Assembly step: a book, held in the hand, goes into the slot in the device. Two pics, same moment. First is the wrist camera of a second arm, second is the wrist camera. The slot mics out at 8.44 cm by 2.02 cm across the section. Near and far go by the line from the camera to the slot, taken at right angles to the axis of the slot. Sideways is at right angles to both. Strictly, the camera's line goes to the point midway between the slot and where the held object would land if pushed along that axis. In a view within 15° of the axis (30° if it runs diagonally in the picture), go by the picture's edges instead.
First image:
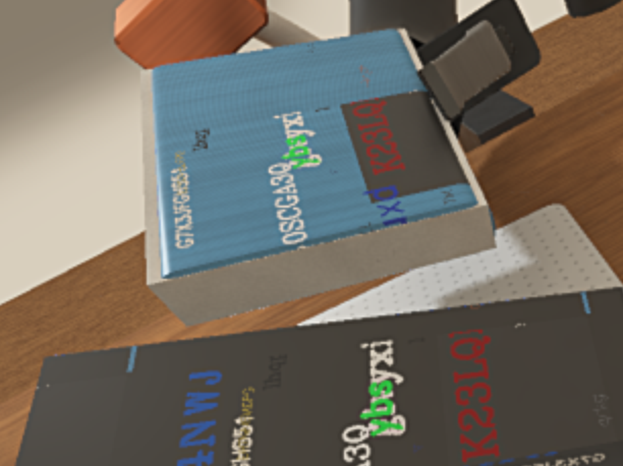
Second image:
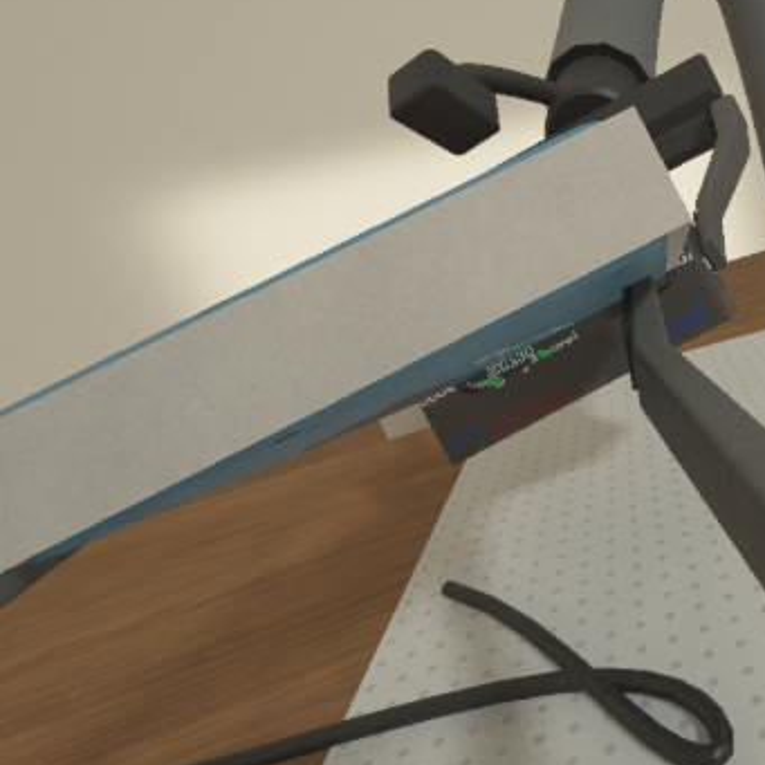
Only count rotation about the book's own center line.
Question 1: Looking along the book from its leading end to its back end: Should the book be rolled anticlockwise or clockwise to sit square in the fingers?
anticlockwise
